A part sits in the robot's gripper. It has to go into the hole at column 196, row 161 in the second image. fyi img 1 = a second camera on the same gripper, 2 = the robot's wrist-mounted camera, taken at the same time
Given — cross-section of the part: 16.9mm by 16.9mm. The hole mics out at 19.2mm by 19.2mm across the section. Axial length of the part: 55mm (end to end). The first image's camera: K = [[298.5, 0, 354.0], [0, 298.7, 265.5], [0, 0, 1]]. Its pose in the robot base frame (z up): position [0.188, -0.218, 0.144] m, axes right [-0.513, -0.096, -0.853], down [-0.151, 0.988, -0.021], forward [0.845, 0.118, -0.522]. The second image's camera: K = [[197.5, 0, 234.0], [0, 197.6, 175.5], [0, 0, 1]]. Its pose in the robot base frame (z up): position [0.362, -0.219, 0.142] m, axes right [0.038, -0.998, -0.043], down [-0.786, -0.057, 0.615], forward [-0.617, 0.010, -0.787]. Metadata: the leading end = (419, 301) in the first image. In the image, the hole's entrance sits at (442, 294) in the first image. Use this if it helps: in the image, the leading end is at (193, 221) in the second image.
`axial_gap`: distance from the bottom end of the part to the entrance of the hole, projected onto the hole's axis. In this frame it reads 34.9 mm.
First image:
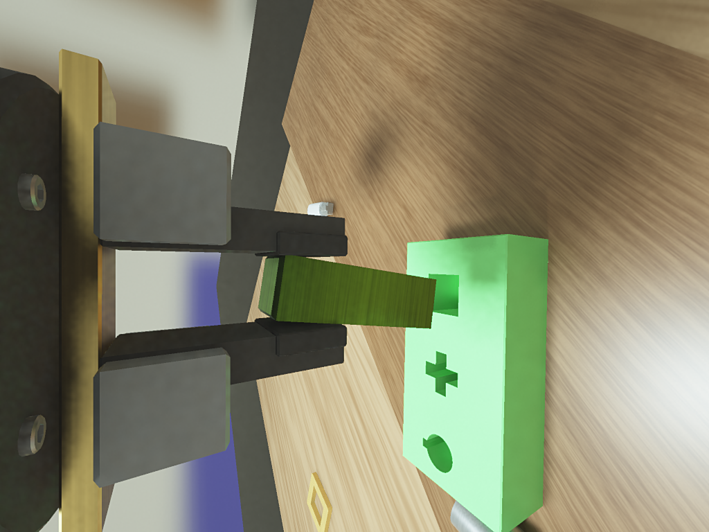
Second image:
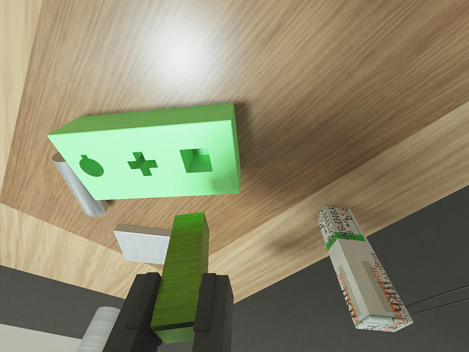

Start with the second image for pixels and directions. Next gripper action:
Swing the part's back end 6° left and 4° away from the camera, pivoting on its leading end. Move the part 9 mm left and 19 mm toward the camera. Then slide it straight in.
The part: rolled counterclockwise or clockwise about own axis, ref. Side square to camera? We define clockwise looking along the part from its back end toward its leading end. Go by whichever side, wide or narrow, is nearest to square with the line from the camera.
counterclockwise
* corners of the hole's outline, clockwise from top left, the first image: (428, 273), (459, 275), (458, 316), (427, 311)
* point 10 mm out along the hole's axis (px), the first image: (427, 294)
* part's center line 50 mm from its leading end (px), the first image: (287, 286)
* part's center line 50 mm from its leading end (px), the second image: (181, 318)
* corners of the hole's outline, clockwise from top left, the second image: (179, 149), (207, 147), (212, 171), (186, 173)
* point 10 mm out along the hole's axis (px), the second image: (193, 169)
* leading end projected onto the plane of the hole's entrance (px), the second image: (202, 184)
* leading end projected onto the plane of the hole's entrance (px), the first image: (479, 298)
